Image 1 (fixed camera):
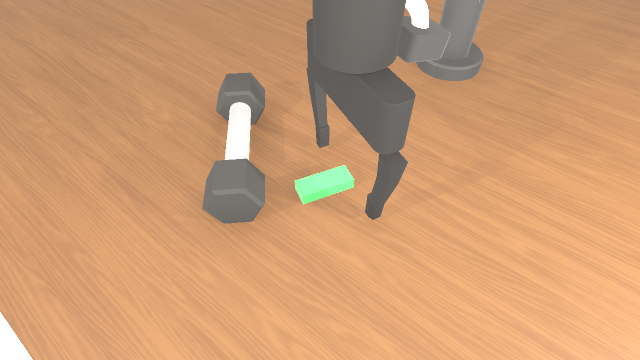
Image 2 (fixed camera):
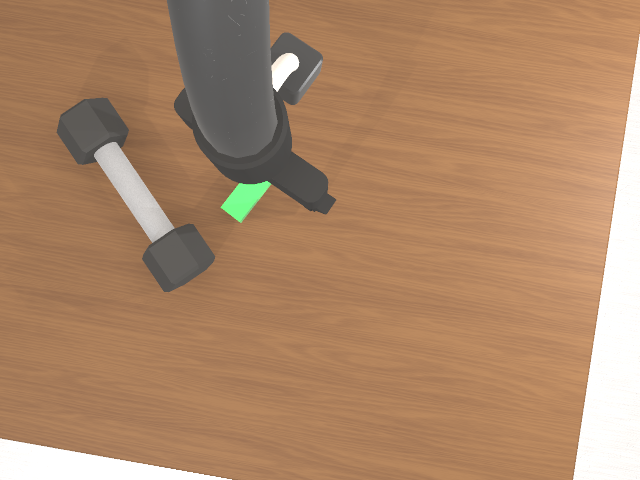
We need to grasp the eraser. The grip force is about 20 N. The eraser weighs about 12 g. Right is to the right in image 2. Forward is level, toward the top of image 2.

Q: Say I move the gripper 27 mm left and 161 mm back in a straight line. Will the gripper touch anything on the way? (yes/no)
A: yes
